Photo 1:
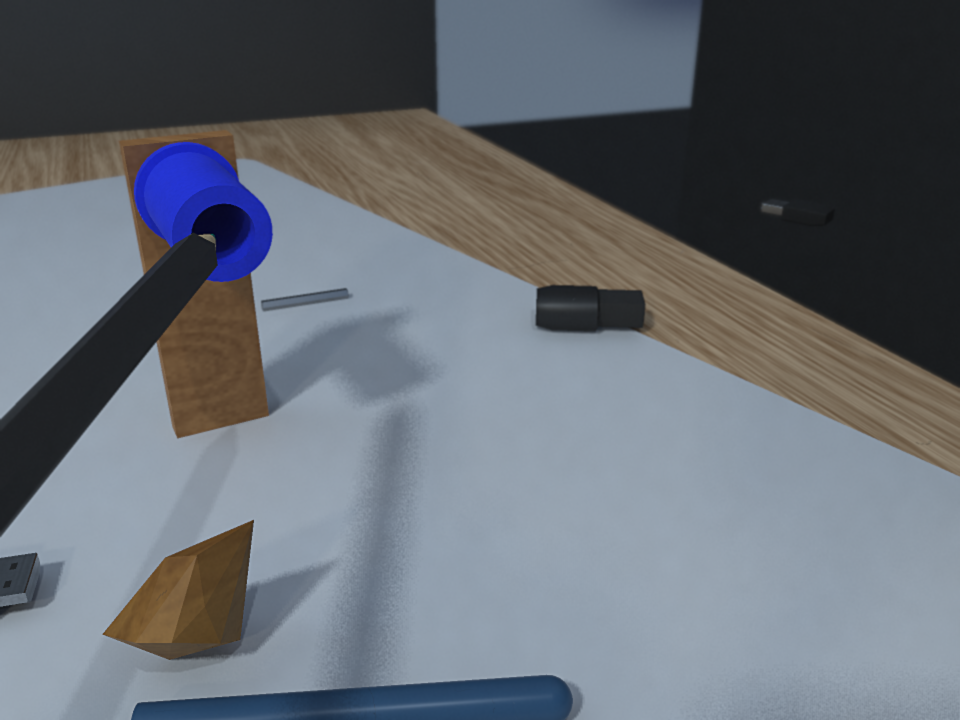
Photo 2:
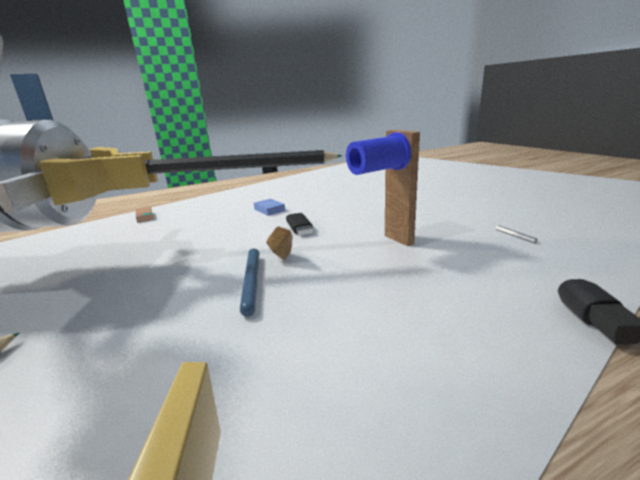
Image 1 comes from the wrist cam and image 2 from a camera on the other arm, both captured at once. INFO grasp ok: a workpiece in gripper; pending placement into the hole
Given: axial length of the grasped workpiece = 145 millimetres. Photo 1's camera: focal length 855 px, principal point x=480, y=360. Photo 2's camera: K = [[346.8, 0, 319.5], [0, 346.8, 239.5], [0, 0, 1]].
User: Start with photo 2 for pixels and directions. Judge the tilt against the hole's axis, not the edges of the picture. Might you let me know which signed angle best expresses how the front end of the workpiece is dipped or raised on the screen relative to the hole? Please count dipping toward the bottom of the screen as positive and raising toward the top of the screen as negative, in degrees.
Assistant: +6.1°
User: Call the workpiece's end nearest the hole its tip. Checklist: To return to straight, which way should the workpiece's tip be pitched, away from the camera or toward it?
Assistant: The tip should be pitched 28.0° away from the camera.
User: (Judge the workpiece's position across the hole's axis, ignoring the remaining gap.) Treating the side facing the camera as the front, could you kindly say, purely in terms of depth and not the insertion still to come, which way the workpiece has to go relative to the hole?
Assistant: Toward the front
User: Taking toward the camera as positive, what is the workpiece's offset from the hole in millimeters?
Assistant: -3 mm
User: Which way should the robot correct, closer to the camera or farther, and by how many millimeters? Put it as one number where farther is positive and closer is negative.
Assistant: -3 mm
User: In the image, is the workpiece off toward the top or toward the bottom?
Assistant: Top
